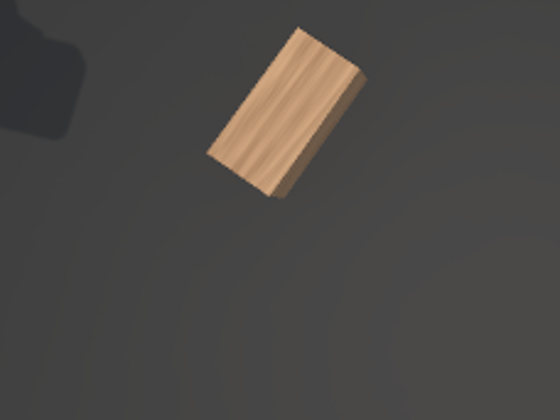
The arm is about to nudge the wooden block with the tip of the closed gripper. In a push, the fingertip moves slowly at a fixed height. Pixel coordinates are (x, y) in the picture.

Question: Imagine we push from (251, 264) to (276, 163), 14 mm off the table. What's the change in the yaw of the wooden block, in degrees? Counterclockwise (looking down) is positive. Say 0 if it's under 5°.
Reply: 0
